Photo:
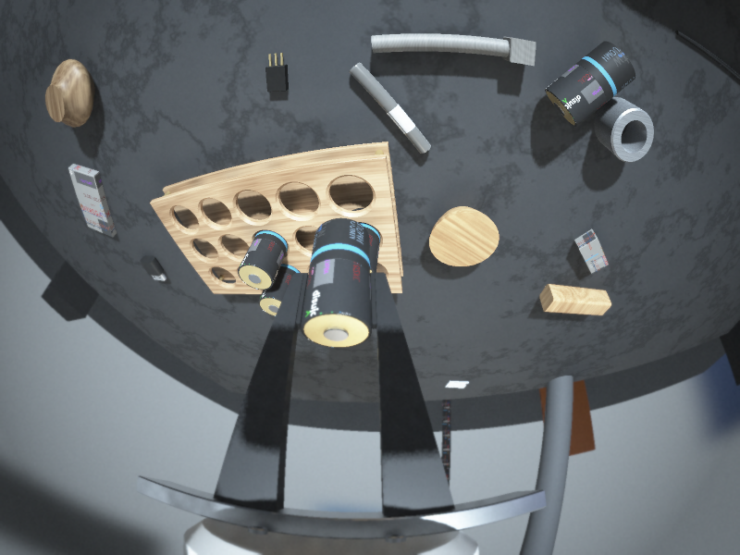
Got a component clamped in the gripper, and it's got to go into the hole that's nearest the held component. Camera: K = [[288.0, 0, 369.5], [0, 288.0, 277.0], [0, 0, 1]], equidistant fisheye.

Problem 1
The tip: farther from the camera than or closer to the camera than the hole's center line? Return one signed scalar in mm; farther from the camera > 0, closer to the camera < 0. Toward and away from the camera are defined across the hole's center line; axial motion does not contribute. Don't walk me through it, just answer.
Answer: -3.1
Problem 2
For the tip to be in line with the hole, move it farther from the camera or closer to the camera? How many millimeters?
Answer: 3.1 mm farther
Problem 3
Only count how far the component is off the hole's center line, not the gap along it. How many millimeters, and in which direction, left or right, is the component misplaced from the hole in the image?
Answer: 1.8 mm, right
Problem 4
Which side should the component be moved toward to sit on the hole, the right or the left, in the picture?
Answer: left
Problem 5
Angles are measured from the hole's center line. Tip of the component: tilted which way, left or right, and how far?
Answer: 7° to the left
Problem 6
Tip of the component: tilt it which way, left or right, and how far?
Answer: 7° to the right
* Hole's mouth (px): (350, 196)
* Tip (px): (342, 239)
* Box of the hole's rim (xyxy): [328, 177, 373, 214]
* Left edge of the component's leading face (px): (315, 234)
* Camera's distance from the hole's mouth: 17.0 cm
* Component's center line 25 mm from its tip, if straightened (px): (331, 279)
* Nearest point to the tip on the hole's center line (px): (337, 242)
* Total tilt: 7°
